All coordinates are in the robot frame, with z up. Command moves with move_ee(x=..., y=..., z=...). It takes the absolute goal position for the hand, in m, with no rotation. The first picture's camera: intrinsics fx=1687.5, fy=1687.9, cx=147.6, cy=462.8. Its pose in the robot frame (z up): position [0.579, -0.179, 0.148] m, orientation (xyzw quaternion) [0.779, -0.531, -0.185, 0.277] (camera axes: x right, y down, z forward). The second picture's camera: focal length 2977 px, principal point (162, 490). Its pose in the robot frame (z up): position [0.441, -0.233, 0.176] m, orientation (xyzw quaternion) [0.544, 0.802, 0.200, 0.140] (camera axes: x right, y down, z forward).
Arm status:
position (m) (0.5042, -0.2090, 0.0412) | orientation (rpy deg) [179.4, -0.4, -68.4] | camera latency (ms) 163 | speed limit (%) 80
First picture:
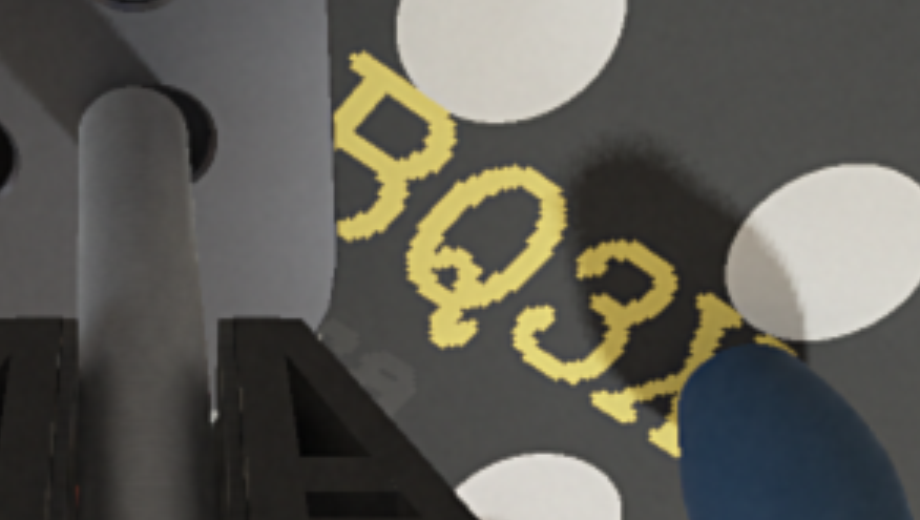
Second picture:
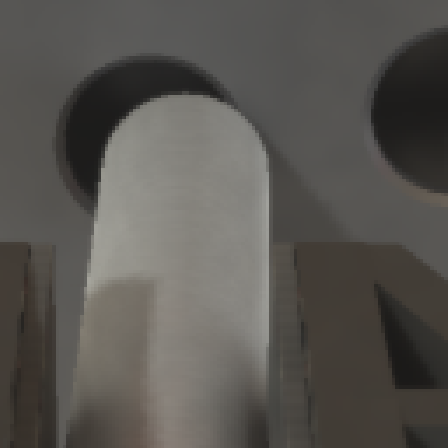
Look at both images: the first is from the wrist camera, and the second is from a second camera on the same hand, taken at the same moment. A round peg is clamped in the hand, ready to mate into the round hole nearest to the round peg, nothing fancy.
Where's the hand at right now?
(0.5042, -0.2090, 0.0412)
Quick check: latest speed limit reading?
80%
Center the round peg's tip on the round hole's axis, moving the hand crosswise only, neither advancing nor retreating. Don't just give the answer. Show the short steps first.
Now at (0.5042, -0.2090, 0.0412)
Move by (-0.0004, -0.0025, 0.0000)
x: 0.5042 - 0.0004 = 0.5038
y: -0.2090 - 0.0025 = -0.2115
z: 0.0412 + 0.0000 = 0.0412
So: move_ee(x=0.5038, y=-0.2115, z=0.0412)
